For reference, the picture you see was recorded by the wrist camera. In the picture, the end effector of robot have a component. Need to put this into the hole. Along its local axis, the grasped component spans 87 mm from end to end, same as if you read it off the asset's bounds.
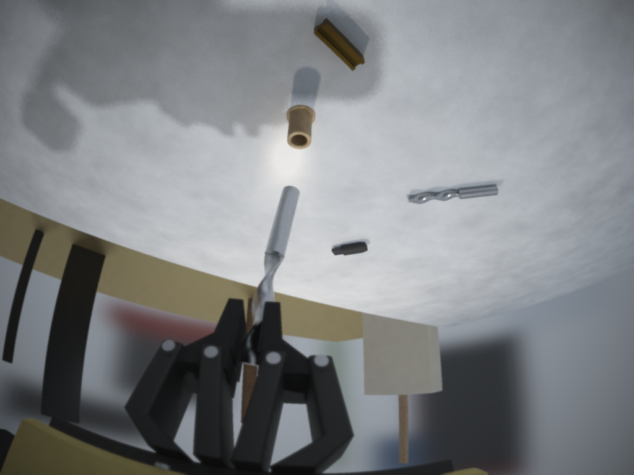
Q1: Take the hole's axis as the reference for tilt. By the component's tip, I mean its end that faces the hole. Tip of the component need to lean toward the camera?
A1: Yes
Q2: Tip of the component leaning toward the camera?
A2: No
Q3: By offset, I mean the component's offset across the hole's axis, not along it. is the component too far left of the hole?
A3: yes
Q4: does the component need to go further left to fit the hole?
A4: no
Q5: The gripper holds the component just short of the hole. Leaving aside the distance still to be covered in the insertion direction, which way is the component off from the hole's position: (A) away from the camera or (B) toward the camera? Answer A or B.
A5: B
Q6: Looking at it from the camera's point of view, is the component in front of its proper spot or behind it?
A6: front
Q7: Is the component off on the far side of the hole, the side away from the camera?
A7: No
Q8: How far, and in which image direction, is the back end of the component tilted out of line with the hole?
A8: 9° to the left
